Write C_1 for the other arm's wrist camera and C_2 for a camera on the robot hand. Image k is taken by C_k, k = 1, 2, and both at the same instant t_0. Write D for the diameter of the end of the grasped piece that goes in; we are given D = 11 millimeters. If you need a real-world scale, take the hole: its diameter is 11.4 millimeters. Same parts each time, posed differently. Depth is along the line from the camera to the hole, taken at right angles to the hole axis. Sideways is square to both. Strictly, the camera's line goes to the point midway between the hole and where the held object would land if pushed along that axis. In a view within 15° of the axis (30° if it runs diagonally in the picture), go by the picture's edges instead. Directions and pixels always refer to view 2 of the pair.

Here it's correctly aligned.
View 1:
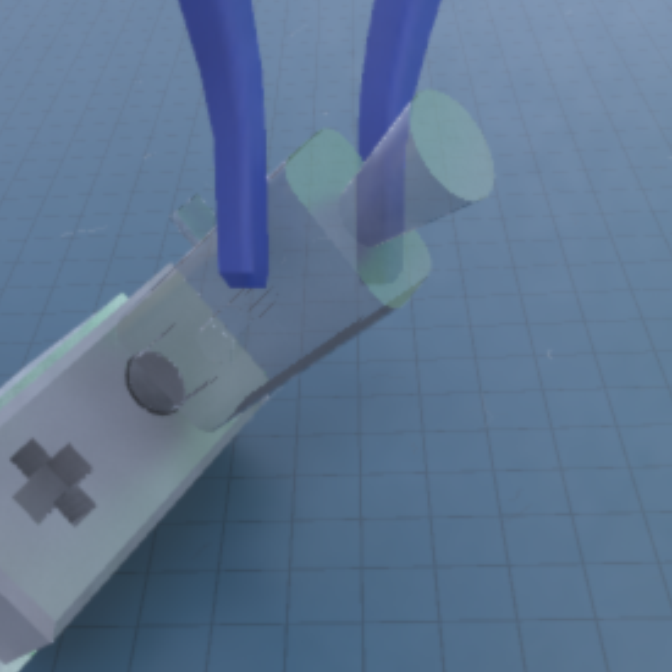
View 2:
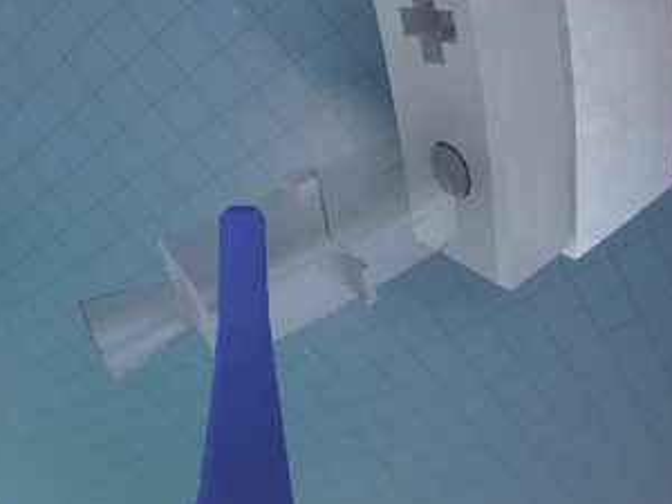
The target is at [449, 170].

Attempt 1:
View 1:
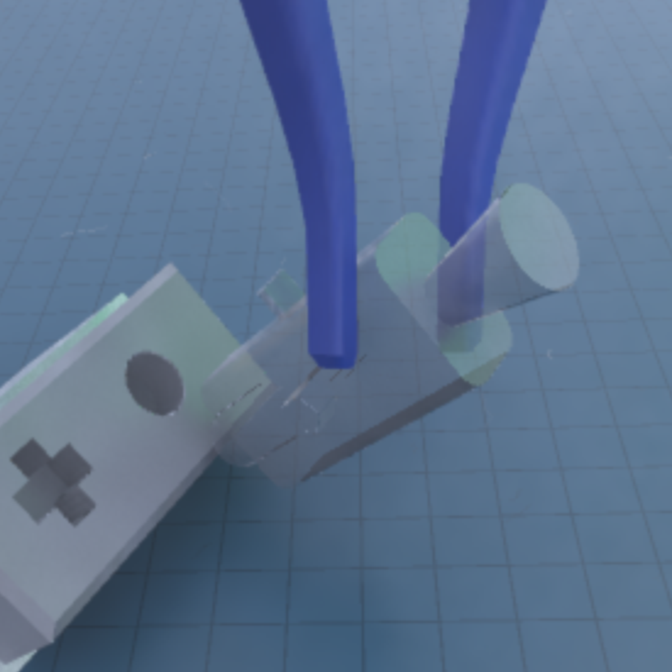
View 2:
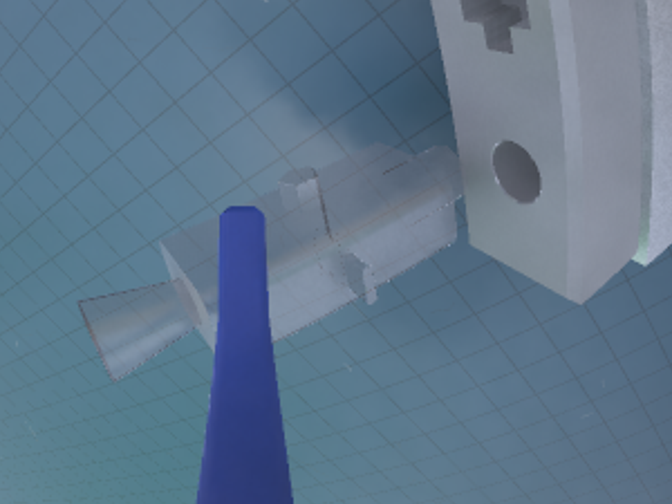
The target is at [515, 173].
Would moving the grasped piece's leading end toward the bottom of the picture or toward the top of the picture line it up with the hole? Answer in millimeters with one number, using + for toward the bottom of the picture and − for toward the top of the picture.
+6.7
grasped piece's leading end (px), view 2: [448, 170]

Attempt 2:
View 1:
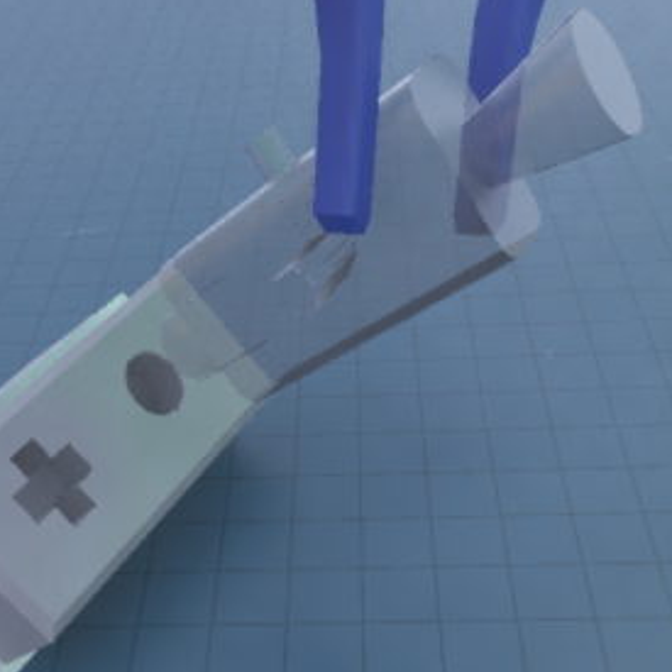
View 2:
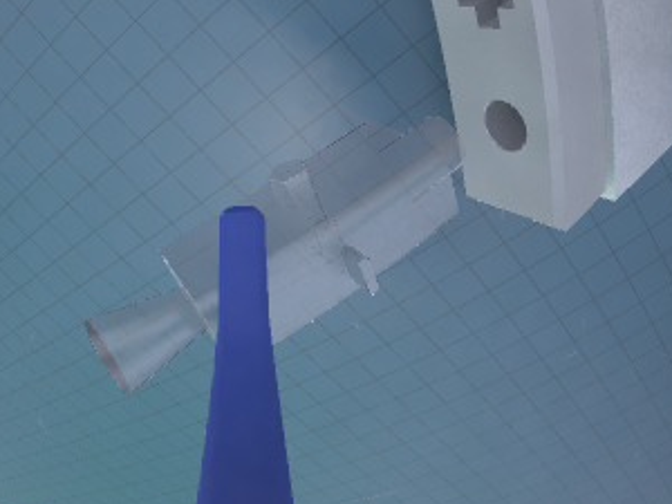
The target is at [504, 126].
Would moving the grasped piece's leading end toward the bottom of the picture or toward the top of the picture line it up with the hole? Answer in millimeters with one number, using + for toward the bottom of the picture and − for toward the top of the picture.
+4.3
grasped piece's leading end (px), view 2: [445, 140]

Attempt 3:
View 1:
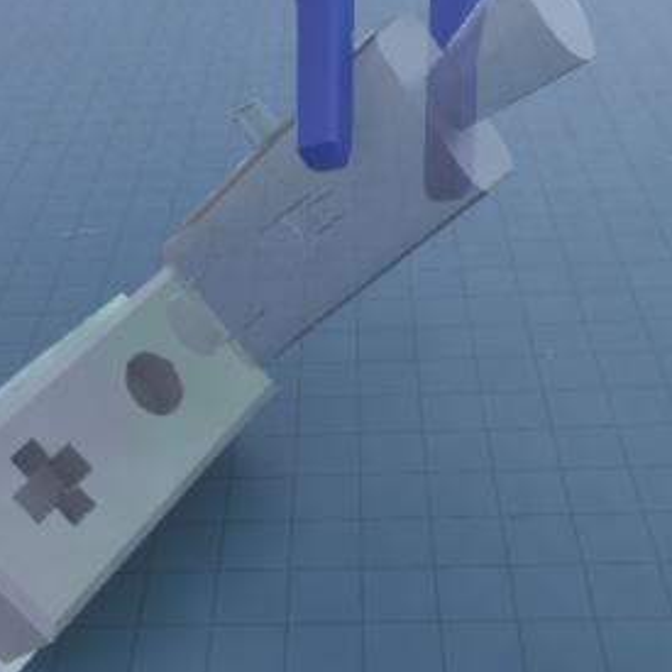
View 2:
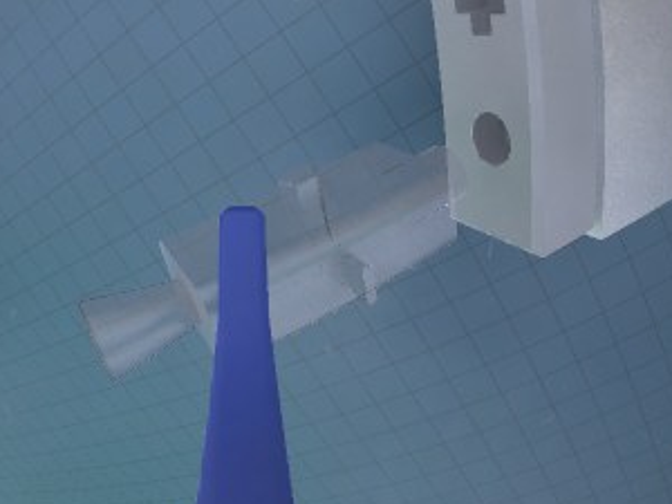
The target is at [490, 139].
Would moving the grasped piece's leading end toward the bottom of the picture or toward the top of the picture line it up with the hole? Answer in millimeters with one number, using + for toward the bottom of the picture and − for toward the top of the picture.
-2.9
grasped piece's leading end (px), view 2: [448, 170]

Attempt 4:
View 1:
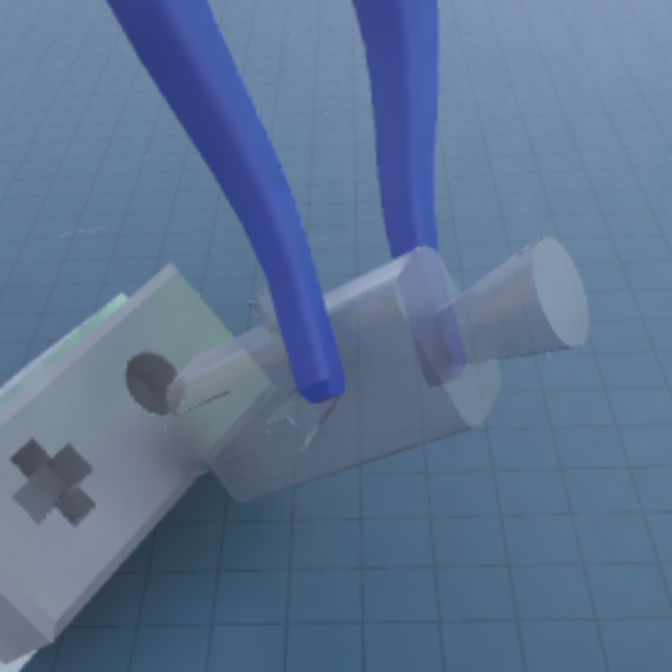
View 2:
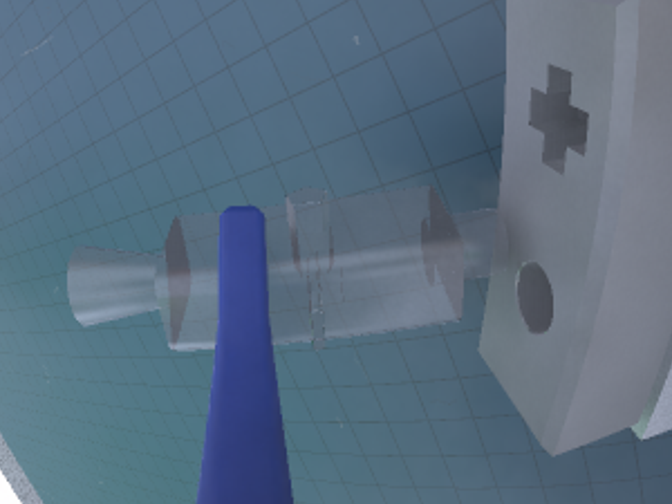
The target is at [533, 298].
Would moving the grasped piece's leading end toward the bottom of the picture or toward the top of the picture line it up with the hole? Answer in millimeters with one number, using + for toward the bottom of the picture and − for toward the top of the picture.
+10.4
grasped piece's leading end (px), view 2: [498, 240]

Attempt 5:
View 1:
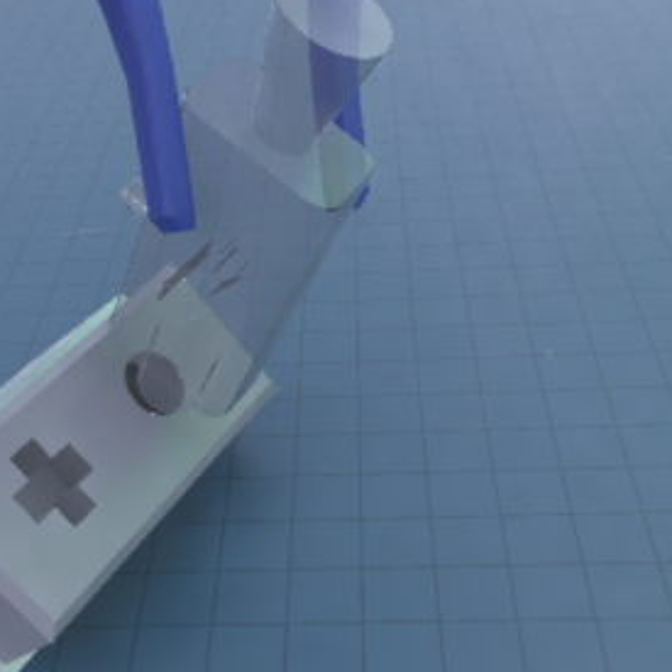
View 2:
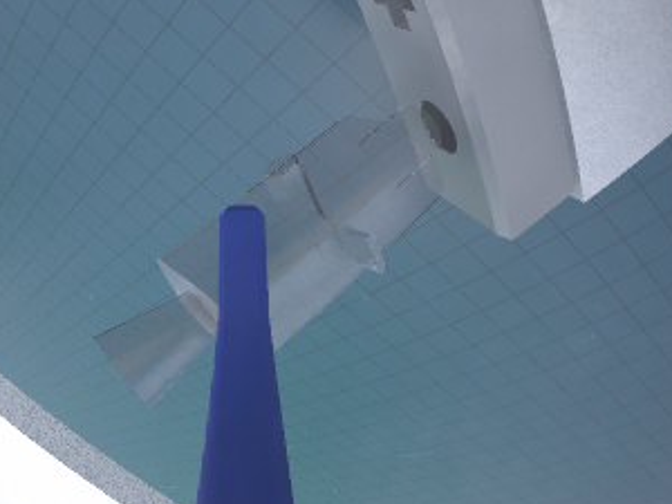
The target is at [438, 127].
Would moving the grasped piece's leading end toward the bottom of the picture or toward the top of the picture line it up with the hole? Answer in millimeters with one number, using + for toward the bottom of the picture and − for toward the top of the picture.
+1.8
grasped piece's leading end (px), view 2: [419, 128]
